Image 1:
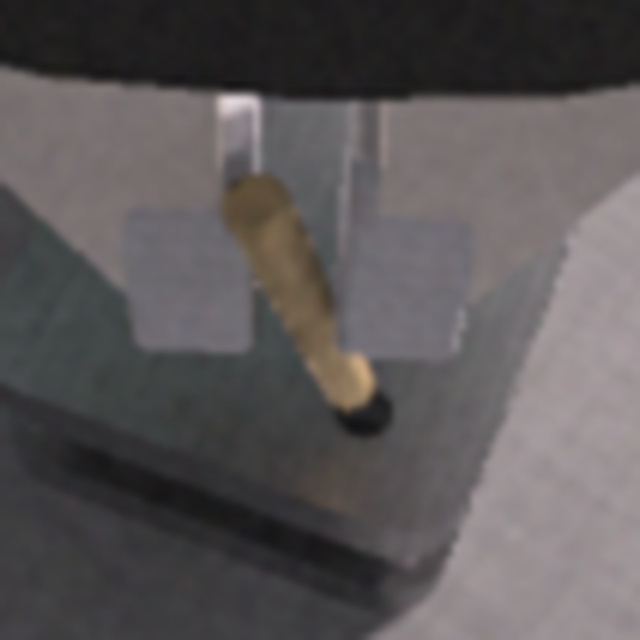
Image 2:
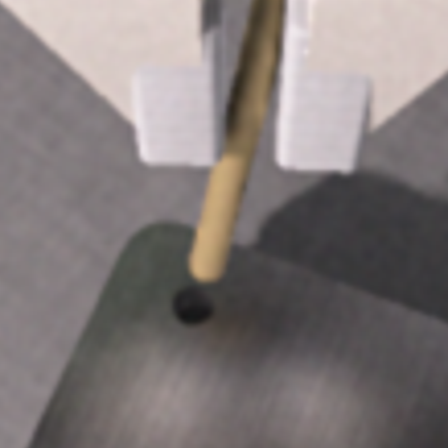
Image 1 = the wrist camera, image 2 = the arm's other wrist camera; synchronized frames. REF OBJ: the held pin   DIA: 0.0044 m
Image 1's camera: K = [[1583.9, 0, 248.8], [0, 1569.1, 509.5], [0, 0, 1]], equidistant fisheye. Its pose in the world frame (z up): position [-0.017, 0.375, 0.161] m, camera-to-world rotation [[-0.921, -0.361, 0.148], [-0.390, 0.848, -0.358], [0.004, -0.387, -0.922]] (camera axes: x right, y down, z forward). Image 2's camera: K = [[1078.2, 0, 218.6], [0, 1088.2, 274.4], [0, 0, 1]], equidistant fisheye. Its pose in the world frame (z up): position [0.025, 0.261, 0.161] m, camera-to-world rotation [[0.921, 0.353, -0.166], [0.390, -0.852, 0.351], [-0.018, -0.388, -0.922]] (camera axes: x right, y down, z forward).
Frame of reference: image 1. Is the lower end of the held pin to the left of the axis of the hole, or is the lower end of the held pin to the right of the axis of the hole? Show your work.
Bottom at [348, 386], hole at [364, 412]
Gap along the axis ≈ 8.6 mm
Pushed straight in, it lands at [343, 426]
Its miss has a component of 18.4 px to the left
Scale that way ≈ 10.32 px/mm
Offset = 18.4 / 10.32 = 1.8 mm
=> Left

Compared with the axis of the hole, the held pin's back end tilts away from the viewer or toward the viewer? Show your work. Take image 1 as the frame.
Bottom at [348, 386]
50 mm back along its center line: [256, 207]
If it were straight, that would be at [393, 35]
The difference has a component of 166.5 px toward the viewer
At about 12.45 px/mm, that's 166.5 / 12.45 = 13.4 mm
Its back end leans asin(13.4 / 50) = 16° that way, so its bottom points away from the viewer
=> Toward

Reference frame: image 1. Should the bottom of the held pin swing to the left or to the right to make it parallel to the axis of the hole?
Left

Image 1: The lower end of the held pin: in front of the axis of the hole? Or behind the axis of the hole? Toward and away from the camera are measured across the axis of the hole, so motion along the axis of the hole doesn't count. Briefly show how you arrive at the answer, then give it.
Image 1: bottom at [348, 386], hole at [364, 412]
Image 2: bottom at [206, 269], hole at [193, 305]
Let g be the gap along the axis, d the offset away from image 1's camera, and s the offset to the right in image 1
s ≈ -1.8 mm
In image 1 it looks 2.1 mm out along the axis: 0.45 g + 0.89 d + 0.01 s = 2.1
In image 2 it looks 4.4 mm out along the axis: 0.36 g - 0.9 d + 0.25 s = 4.4
Solving: g = 8.6 mm, d = -2.0 mm
=> In front

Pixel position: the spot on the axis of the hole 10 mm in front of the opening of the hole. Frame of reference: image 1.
[371, 363]

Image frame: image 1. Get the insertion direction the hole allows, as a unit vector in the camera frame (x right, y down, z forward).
[0.00, 0.39, 0.92]

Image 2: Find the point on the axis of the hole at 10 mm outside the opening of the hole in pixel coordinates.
[189, 277]

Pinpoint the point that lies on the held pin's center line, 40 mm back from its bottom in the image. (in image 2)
[265, 34]

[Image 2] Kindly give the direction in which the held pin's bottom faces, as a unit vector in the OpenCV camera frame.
[-0.16, 0.59, 0.79]

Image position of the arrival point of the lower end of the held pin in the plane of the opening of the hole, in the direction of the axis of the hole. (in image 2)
[208, 294]
